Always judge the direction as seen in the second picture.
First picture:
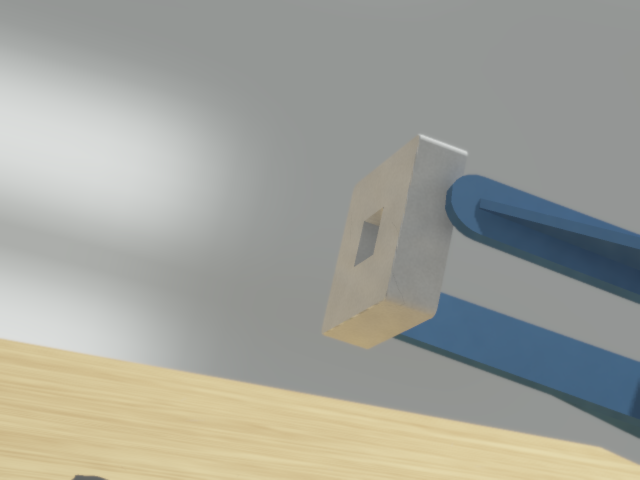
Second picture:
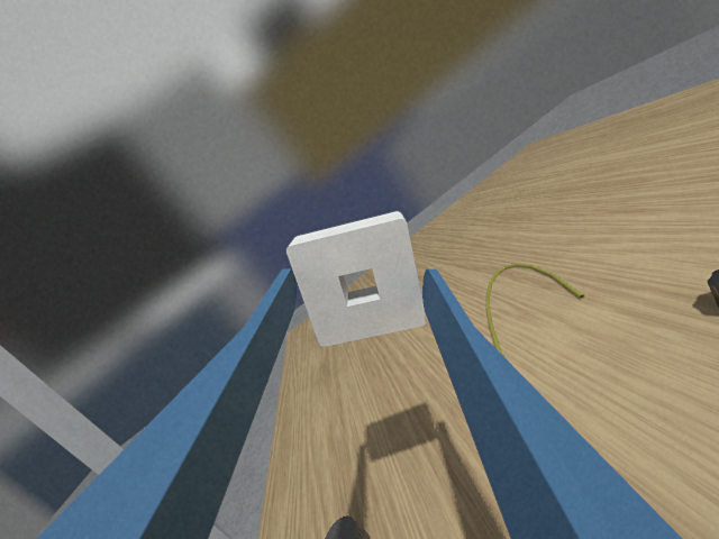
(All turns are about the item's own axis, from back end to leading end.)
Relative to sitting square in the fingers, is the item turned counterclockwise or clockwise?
Counterclockwise
